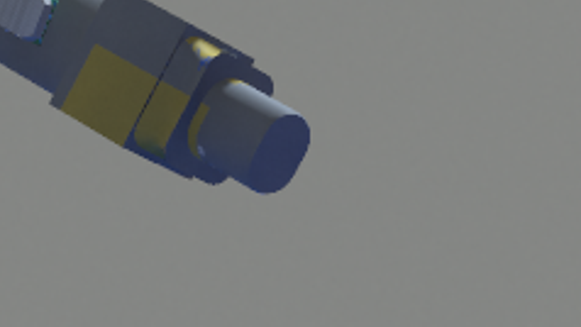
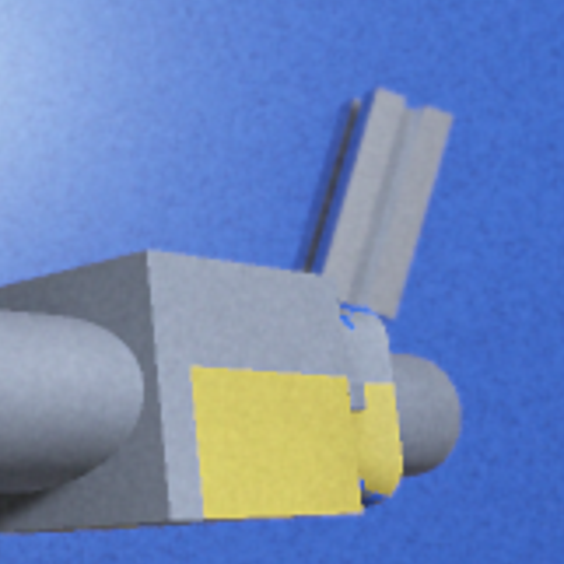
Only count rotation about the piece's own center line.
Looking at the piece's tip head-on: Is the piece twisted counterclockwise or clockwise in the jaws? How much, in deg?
8° clockwise

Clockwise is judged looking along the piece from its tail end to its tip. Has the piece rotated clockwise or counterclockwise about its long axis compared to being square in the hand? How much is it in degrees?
8° counterclockwise

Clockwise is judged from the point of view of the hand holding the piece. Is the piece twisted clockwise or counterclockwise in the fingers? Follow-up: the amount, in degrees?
8° counterclockwise
